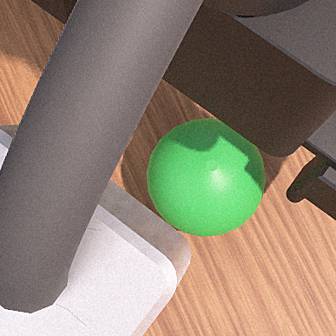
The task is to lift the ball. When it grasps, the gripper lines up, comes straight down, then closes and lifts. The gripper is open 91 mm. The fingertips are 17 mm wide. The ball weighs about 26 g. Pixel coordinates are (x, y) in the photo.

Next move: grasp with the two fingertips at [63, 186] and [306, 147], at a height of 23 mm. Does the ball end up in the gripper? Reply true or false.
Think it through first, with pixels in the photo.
Way in: clear.
The fingers overlap it by 20 mm from their tips.
Width at the pads: 42 mm
Once gripped, the pads press on it about 10° from head-on.
Weight: about 26 g
Center of mass: [205, 177], 5 mm horizontally from the middle of where it's gripped
The pads can hold that.
Answer: true
